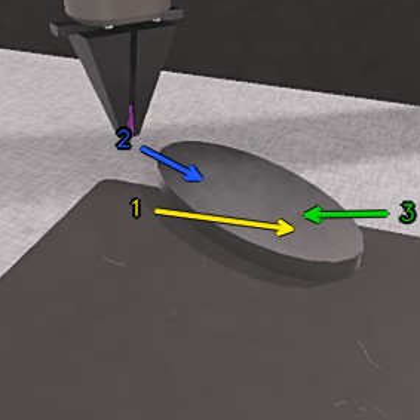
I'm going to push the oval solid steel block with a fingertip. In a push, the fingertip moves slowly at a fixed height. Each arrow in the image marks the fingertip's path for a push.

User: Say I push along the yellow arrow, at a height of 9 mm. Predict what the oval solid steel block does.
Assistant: It slides, and turns counterclockwise by about 25° (seen from above).
